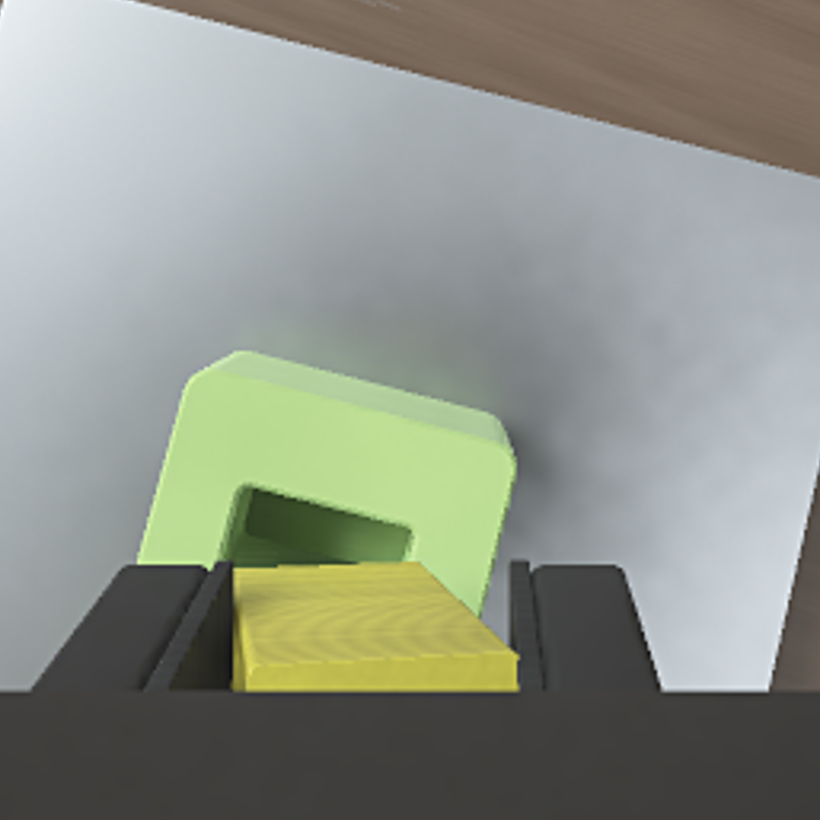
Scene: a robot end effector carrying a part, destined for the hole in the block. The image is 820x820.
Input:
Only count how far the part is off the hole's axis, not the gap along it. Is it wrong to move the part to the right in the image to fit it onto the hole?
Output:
Yes

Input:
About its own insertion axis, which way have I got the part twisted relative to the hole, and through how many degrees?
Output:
Counterclockwise, through 14.5 degrees.

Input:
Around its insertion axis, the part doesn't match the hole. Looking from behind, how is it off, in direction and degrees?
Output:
Counter-clockwise by 14.5°

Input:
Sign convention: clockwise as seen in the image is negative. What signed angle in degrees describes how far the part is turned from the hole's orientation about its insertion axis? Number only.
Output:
14.5

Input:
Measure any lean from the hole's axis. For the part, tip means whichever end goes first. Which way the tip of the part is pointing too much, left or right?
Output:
It points too much to the left.

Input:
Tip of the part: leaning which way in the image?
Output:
Left

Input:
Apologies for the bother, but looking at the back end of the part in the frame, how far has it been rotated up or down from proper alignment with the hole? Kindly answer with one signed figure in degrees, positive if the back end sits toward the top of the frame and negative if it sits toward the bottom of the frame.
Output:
+3.3°

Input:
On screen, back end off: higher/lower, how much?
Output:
Higher, 3.3°

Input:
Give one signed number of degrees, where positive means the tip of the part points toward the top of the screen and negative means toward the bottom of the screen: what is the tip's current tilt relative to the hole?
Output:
-3.3

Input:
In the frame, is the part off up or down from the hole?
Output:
down

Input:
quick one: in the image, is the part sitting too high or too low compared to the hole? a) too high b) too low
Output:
b

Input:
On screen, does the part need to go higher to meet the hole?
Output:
Yes
